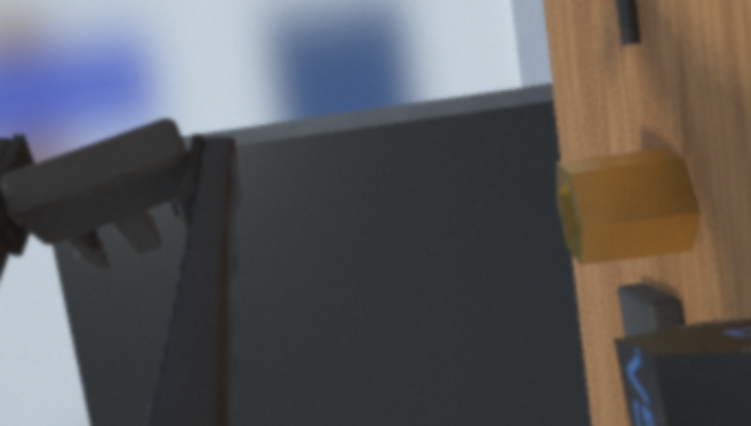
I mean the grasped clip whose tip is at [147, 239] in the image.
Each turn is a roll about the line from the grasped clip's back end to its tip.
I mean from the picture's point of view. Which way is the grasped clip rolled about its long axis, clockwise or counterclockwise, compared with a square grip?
Counterclockwise

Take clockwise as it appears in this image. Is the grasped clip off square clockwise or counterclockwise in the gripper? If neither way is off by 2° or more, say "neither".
Counterclockwise

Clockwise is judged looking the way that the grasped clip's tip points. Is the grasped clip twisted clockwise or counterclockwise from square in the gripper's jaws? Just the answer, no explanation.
Counterclockwise

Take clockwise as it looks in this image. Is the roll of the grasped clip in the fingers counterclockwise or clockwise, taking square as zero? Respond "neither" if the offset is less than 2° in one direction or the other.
Counterclockwise
